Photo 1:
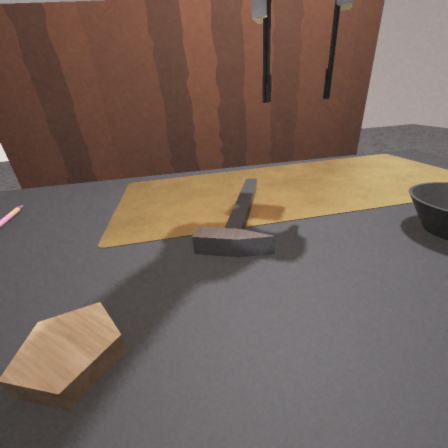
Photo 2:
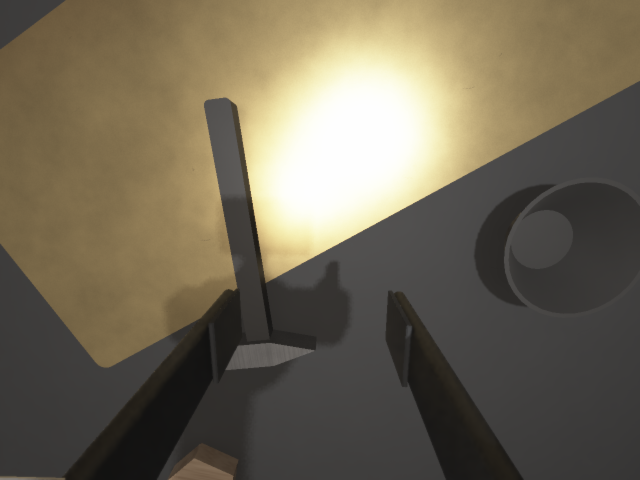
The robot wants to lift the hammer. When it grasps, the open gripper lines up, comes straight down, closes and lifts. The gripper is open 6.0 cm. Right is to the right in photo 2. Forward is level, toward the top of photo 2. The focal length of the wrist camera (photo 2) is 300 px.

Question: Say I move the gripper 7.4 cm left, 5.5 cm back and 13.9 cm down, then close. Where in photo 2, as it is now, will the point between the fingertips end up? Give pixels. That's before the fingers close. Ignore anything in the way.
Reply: (239, 299)

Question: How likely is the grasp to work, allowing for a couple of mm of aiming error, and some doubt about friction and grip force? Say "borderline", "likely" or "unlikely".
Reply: likely
